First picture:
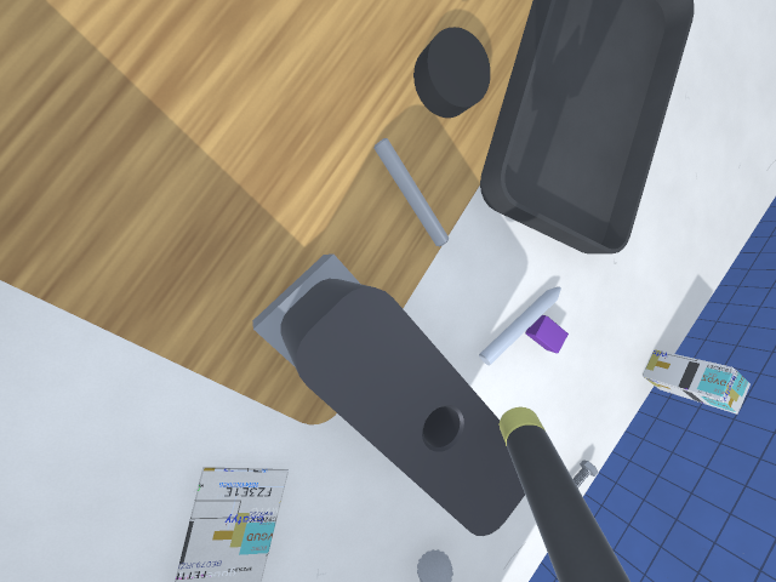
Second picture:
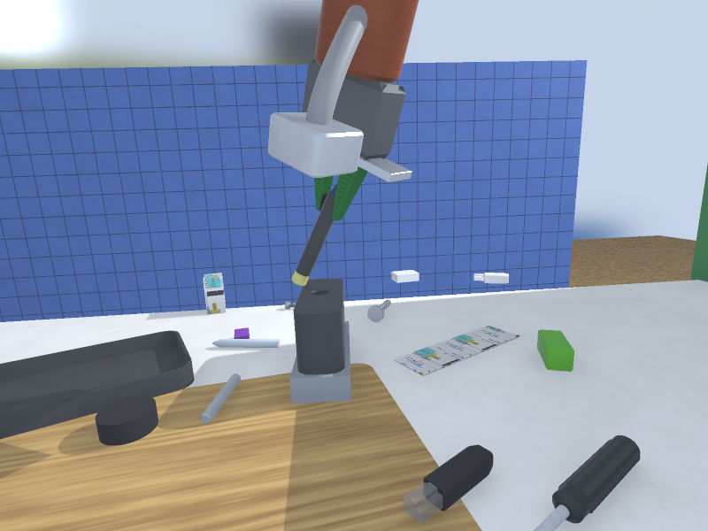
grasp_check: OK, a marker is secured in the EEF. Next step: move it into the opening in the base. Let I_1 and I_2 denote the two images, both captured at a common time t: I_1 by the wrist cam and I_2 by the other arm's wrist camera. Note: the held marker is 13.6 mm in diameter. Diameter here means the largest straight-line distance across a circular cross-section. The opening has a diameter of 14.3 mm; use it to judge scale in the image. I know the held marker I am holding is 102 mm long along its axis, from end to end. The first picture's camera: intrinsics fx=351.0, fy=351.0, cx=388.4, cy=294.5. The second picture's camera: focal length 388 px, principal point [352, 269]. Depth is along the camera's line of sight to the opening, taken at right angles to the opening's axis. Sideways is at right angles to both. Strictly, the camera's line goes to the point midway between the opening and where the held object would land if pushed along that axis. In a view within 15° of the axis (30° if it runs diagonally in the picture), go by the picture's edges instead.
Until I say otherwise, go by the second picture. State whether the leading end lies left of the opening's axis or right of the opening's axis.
left
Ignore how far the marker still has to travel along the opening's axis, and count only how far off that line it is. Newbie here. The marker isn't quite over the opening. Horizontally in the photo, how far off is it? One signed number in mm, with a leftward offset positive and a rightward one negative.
+17.9 mm
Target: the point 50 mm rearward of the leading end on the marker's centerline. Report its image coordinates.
[320, 232]
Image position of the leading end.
[298, 282]
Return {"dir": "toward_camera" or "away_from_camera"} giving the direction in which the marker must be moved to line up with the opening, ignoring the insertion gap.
{"dir": "toward_camera"}
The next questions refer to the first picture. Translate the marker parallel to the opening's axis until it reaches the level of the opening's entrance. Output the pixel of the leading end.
[508, 415]
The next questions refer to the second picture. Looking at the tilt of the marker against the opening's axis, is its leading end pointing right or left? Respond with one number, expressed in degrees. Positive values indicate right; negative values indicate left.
-25
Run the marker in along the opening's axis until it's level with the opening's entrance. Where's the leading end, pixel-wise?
[298, 287]
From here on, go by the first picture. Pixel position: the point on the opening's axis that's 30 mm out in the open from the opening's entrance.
[504, 480]
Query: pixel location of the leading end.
[517, 421]
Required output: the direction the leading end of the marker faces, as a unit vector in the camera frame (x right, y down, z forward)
[0.04, -0.31, 0.95]
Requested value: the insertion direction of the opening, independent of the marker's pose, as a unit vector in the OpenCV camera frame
[-0.38, -0.10, 0.92]
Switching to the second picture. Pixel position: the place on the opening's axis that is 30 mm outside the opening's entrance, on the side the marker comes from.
[317, 257]
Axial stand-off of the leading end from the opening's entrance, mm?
4.7 mm
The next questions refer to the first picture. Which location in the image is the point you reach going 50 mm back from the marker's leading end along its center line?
[588, 572]
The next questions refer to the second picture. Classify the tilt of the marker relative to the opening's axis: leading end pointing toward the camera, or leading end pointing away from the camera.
away
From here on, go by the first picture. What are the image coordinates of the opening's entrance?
[443, 428]
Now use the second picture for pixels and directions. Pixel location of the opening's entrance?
[320, 292]
